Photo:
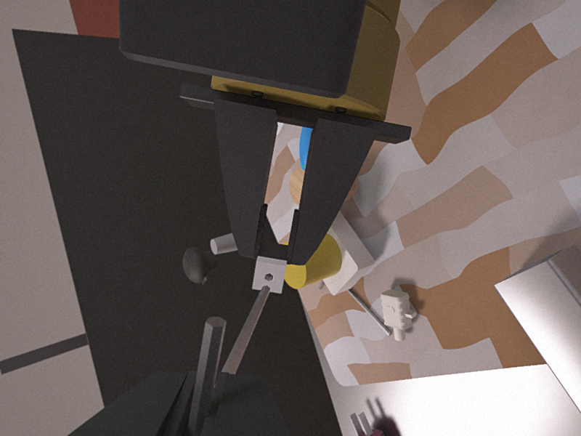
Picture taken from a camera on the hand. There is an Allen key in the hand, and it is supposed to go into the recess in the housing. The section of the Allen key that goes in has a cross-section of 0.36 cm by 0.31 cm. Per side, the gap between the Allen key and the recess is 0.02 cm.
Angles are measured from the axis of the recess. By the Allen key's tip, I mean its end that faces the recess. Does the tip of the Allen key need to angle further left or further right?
Further left
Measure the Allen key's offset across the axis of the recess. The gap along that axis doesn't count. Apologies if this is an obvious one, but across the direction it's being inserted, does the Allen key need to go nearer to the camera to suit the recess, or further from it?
further
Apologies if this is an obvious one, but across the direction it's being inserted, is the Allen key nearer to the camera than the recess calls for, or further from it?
nearer
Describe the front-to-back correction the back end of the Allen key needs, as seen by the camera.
Leaning away from the camera
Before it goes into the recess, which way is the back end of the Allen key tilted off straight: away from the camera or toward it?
The back end is tilted 6° toward the camera.
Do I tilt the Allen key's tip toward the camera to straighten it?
Yes.
